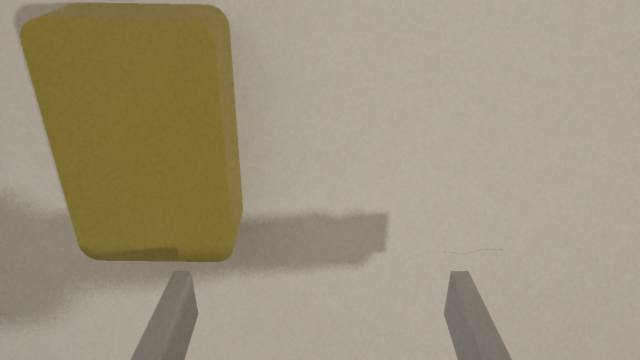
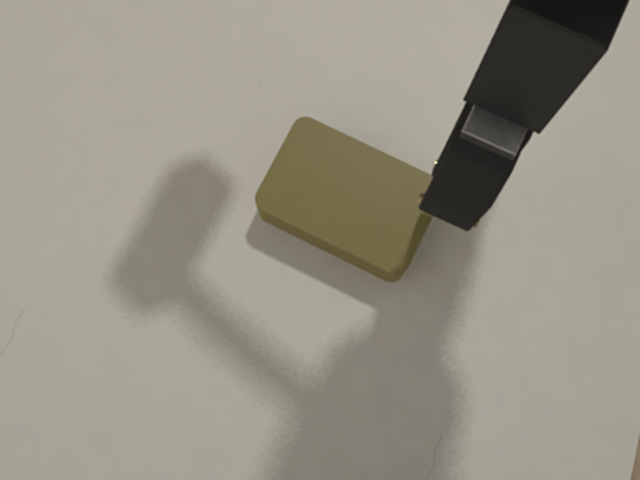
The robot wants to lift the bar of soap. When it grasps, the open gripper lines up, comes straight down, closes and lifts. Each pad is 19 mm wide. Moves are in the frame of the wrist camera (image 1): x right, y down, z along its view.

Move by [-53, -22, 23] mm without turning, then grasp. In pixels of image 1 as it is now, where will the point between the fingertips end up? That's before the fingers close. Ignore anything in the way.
[178, 220]

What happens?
It's held firmly, and lifts cleanly.

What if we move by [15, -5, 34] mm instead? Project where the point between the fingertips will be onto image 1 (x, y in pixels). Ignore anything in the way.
[357, 261]

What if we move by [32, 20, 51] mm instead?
[394, 312]

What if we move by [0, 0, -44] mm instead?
[321, 337]

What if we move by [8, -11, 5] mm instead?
[343, 257]

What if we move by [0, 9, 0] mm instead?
[320, 321]

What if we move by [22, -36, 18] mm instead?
[382, 182]
